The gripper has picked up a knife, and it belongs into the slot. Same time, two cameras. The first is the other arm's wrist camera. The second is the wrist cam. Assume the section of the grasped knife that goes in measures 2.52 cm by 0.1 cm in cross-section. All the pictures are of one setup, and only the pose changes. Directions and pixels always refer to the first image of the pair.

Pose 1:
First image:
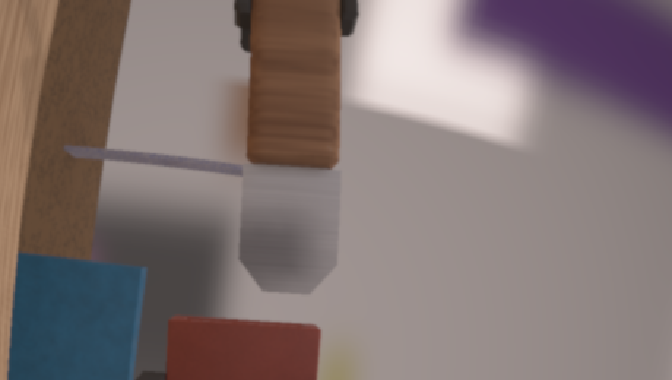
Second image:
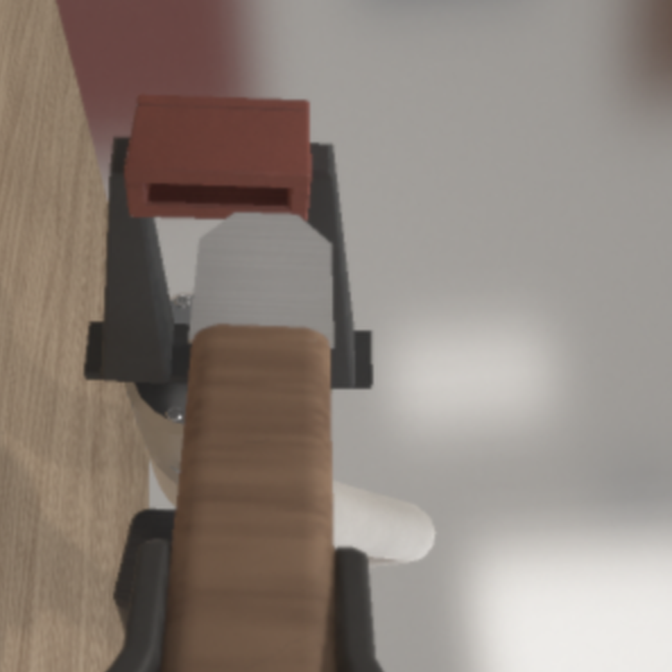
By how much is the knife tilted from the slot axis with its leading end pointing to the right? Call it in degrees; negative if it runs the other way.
0
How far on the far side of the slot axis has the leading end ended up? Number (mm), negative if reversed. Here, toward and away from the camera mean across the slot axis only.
3
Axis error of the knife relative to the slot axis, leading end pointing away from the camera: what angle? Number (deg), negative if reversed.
1
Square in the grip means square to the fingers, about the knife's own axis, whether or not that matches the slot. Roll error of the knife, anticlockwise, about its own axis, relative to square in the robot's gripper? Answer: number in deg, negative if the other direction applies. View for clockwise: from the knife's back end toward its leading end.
0

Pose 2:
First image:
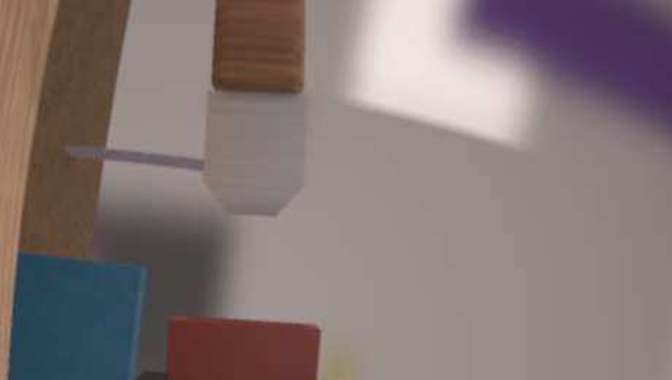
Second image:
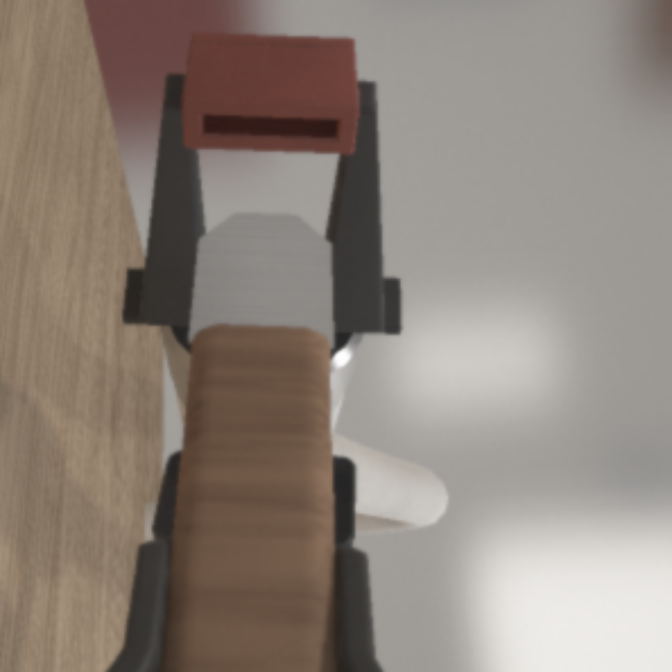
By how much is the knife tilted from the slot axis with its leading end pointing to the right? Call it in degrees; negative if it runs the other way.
0
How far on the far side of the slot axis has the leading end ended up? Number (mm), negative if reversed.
0
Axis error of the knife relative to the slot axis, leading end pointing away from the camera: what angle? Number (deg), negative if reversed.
0
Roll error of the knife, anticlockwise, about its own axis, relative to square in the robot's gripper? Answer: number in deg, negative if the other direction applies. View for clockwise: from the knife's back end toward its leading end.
0

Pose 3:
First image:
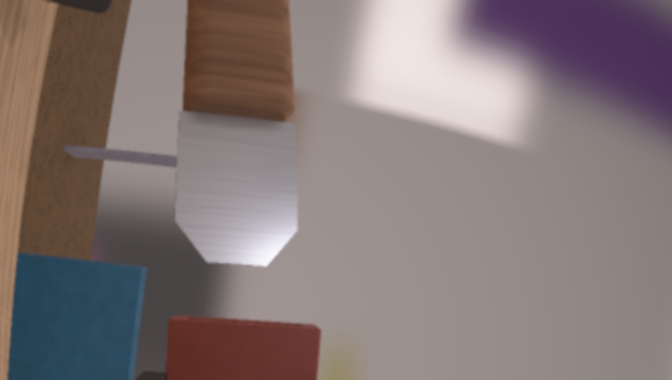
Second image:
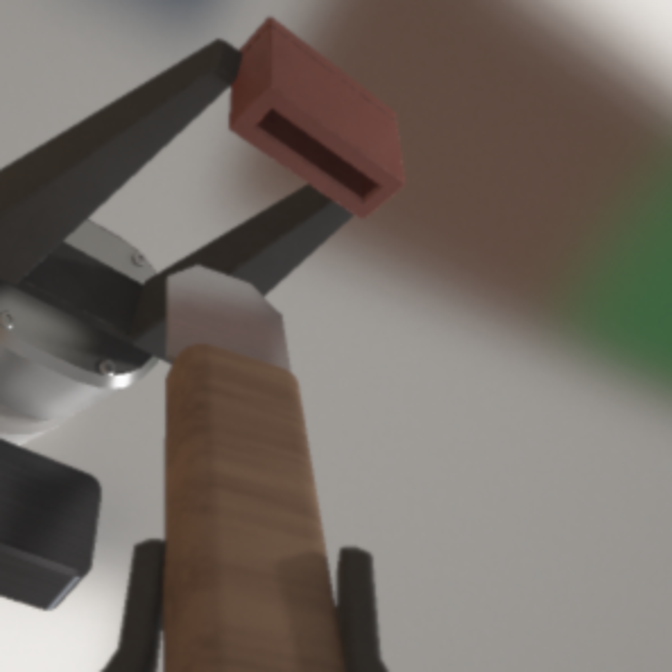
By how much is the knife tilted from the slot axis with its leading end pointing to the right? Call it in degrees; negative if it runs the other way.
2
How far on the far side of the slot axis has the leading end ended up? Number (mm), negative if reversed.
-28
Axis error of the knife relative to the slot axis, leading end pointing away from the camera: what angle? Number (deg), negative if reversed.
-11
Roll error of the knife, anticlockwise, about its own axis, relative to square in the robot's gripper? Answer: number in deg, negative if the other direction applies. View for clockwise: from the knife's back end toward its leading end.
-24

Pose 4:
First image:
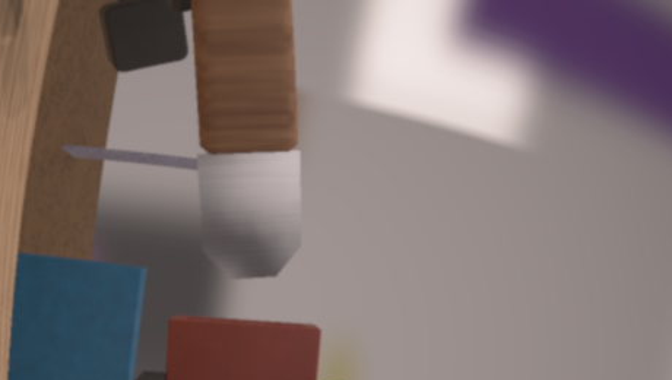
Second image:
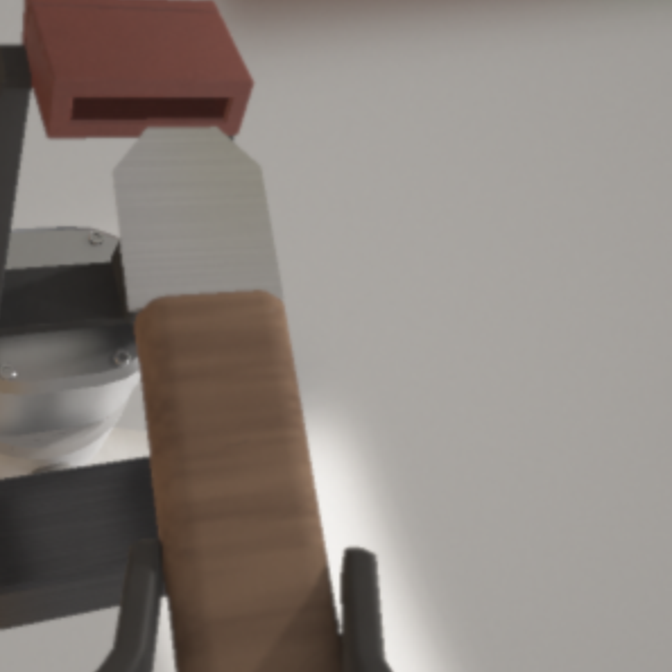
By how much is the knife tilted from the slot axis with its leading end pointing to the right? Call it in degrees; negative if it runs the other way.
5
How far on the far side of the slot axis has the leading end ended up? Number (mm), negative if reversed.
5
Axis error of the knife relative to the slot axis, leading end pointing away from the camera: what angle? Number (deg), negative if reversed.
17
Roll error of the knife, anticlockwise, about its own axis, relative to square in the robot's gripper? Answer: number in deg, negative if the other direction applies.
-12

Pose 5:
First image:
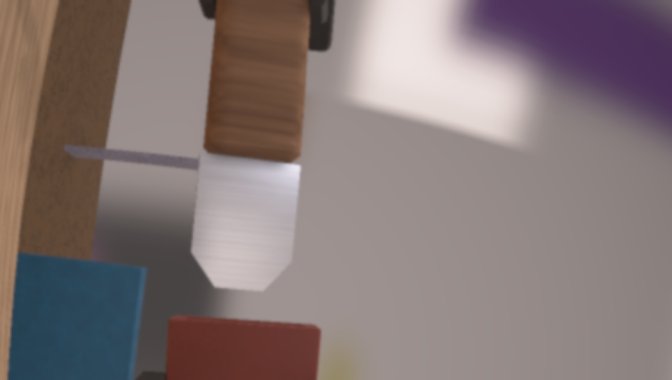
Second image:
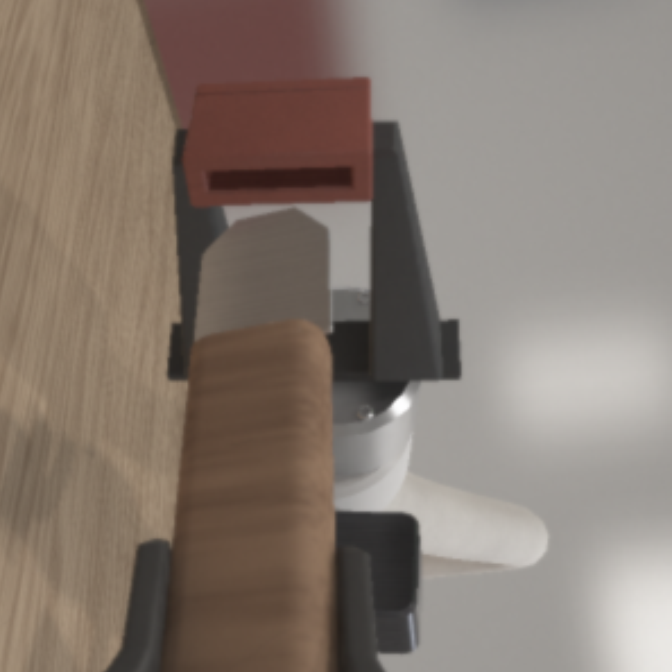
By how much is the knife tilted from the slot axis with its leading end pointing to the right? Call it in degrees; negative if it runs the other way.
-2
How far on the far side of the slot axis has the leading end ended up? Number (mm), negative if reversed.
-2
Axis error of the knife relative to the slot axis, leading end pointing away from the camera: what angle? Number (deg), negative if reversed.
2
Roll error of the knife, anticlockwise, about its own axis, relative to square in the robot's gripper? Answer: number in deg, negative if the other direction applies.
19

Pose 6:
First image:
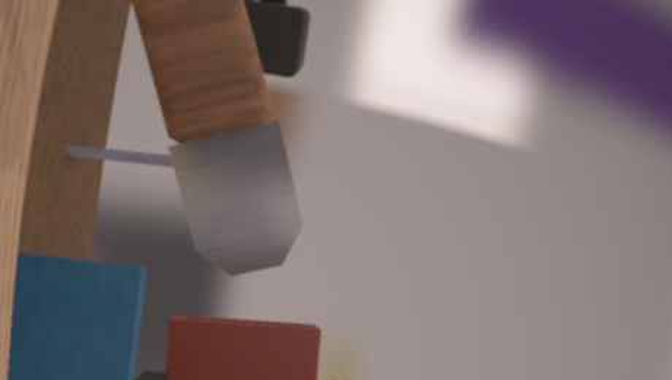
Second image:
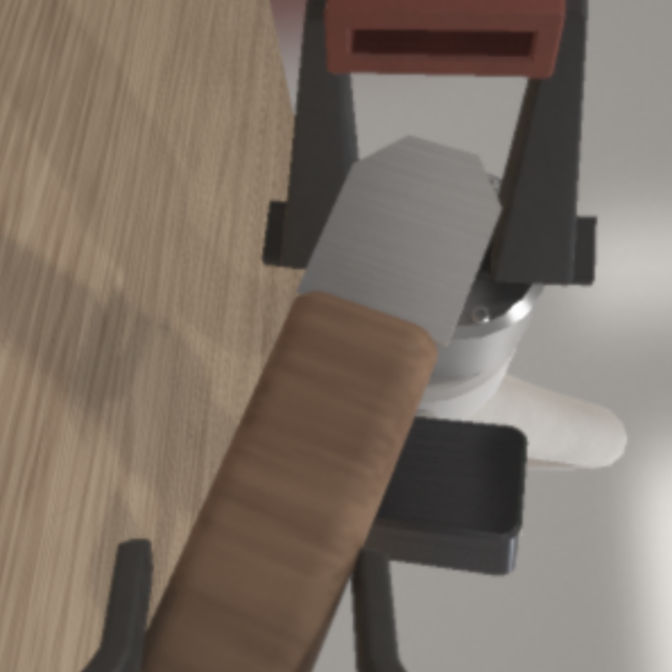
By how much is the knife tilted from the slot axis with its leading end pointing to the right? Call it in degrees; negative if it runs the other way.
16
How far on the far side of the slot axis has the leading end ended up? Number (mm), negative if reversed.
-10
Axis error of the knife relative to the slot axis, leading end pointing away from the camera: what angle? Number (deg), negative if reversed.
14
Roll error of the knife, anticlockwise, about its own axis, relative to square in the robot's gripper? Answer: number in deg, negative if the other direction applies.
10
